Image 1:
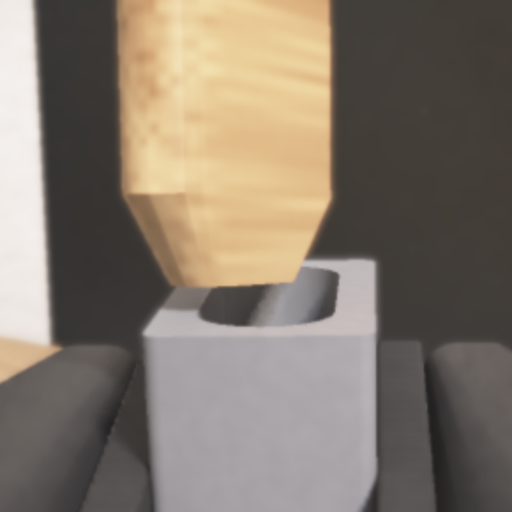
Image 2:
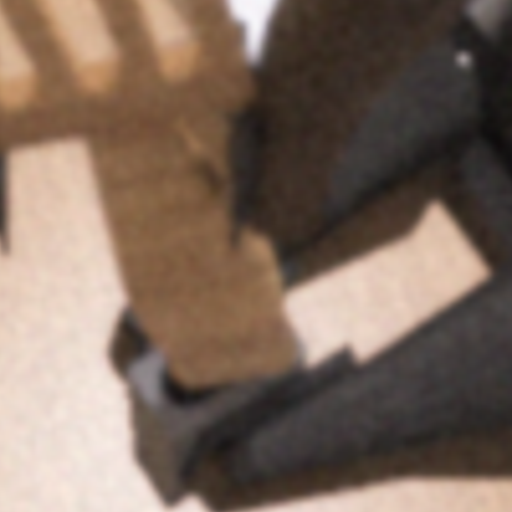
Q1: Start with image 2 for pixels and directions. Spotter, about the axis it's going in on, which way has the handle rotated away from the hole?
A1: Clockwise
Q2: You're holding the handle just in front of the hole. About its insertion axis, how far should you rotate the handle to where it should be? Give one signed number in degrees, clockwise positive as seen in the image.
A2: -24°
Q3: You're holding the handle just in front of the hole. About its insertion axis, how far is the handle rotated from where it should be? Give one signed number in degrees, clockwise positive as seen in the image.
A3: +24°
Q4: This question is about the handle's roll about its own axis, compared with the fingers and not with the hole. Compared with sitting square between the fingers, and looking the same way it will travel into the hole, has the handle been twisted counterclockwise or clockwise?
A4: counterclockwise
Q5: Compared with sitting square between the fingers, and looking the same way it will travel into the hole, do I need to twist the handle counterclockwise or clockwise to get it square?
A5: clockwise
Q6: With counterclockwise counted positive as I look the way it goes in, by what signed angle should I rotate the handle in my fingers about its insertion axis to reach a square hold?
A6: -7°
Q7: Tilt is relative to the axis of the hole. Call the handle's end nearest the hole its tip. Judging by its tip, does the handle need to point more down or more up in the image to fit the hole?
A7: down
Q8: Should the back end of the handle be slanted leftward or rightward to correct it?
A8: It should be slanted rightward.
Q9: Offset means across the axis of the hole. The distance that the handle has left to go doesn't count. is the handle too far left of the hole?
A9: no
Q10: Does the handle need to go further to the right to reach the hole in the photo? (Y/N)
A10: N
